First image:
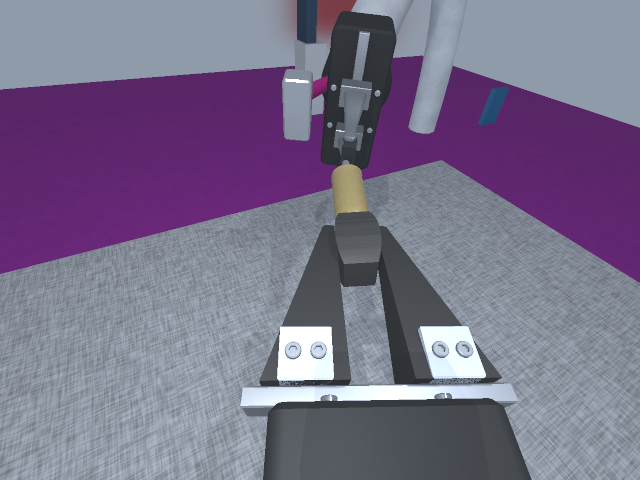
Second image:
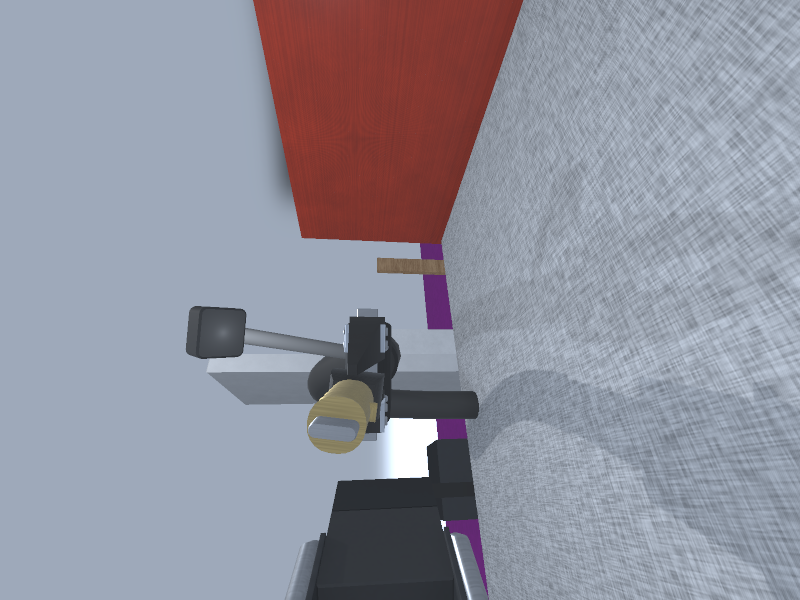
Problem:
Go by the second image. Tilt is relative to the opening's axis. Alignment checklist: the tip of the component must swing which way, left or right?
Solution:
right
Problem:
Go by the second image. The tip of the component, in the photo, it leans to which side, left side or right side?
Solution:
left
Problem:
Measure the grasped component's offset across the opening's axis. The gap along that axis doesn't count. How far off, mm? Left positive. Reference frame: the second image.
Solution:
15 mm
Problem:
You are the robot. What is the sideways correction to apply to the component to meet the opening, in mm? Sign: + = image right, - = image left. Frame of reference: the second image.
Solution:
+15 mm
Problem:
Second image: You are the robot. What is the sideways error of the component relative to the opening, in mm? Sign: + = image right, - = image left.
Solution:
-15 mm
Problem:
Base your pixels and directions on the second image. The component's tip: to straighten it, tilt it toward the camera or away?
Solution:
Away, by 9°.
